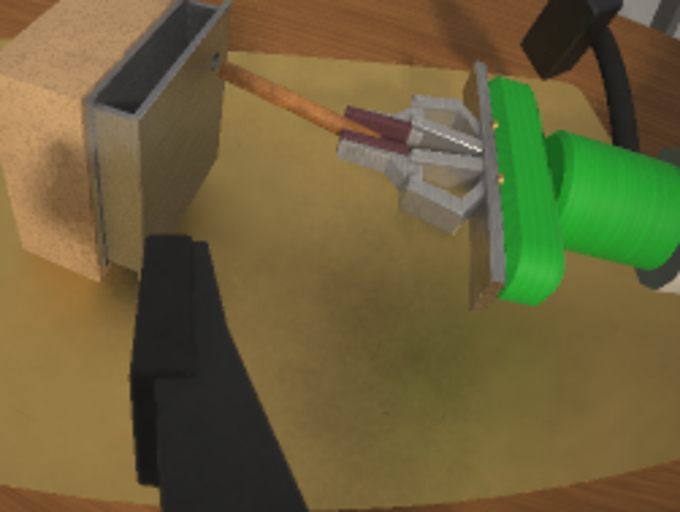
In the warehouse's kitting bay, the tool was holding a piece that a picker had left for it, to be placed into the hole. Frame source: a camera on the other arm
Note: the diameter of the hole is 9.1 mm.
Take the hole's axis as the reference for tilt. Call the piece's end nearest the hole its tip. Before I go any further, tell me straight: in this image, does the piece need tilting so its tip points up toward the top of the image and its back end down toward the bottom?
No

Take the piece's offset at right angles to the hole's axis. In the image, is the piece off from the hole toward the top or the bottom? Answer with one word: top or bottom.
bottom

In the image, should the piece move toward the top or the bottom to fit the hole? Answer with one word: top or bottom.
top
